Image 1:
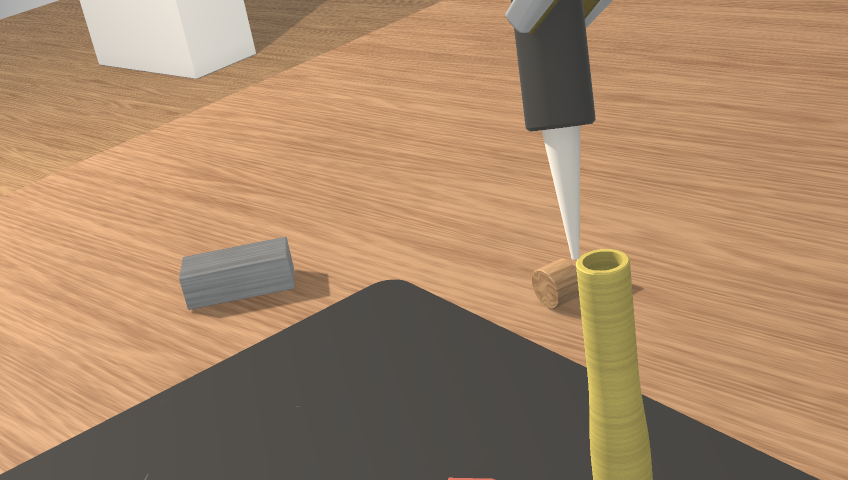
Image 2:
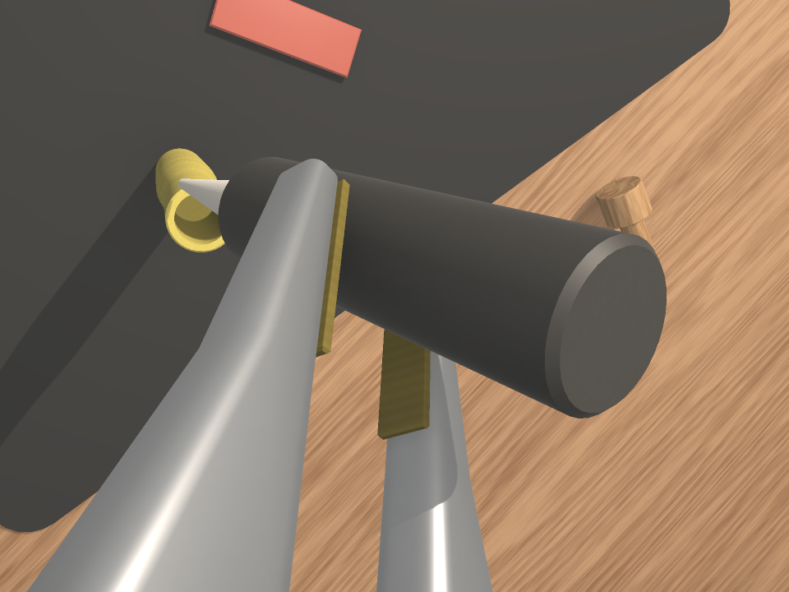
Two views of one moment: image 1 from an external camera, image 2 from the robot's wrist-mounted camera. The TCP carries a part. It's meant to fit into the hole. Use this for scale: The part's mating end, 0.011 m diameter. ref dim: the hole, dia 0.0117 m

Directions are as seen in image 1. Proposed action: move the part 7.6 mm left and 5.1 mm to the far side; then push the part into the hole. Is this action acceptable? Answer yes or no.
No. That move goes the wrong way. Tilt the part's rear end 20.5° to the near side, pivoting on its leading end. Shift the part 7.6 mm right and 5.1 mm to the far side. Then guide it straight in.
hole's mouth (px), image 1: (602, 260)
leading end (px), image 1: (575, 259)
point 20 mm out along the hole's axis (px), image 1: (596, 198)
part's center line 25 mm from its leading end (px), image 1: (565, 172)
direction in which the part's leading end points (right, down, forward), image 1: [0.13, 0.99, 0.10]
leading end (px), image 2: (183, 183)
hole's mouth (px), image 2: (201, 219)
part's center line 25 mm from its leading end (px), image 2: (235, 201)
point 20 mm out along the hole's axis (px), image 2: (207, 233)
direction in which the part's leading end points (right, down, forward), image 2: [-0.62, -0.25, 0.74]
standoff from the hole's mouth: 4.2 mm
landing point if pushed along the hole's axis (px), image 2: (182, 182)
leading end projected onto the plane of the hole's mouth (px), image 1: (577, 271)
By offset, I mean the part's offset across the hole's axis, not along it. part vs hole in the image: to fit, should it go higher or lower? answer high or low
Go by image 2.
low
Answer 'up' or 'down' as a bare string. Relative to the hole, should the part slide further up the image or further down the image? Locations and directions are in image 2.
down
